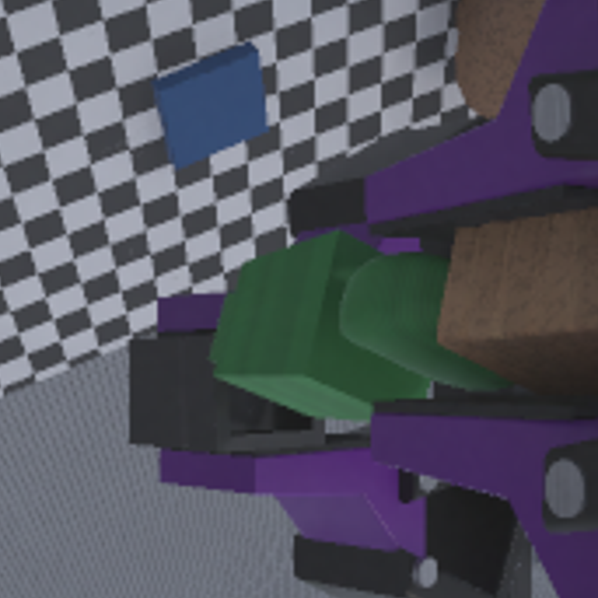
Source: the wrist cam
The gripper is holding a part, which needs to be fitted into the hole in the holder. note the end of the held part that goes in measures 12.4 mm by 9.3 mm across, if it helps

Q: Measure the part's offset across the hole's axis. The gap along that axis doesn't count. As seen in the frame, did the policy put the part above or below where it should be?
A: Above
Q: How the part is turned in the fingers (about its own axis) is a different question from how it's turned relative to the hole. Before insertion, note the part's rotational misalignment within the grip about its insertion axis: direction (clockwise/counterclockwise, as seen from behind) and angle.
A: Clockwise, 20°
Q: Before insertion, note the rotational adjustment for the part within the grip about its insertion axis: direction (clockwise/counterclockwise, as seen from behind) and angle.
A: Counterclockwise, 20°
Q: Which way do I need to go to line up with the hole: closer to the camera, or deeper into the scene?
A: Deeper into the scene.
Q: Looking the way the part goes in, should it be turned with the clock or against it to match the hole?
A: Against it
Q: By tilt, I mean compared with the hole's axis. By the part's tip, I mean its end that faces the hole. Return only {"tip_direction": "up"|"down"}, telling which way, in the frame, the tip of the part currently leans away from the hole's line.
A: {"tip_direction": "down"}
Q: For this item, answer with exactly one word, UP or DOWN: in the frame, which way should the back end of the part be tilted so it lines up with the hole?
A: DOWN
